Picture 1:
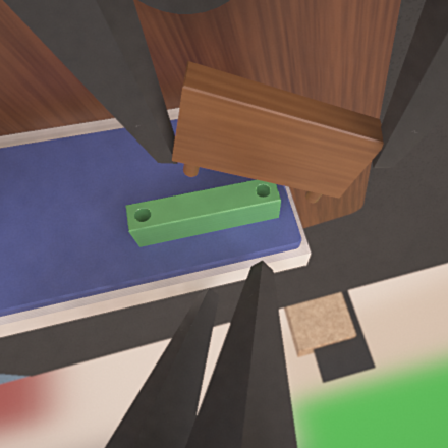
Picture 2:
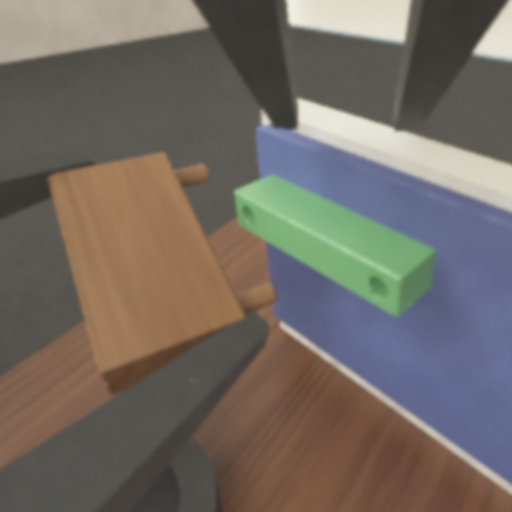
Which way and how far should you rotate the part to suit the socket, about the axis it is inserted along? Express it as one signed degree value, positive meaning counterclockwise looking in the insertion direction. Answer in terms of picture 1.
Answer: +16°

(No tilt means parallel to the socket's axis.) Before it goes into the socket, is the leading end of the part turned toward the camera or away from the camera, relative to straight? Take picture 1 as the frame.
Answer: toward

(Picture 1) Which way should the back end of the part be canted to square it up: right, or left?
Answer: It should be canted left.

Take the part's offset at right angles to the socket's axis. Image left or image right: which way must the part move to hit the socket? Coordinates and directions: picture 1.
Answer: Image left
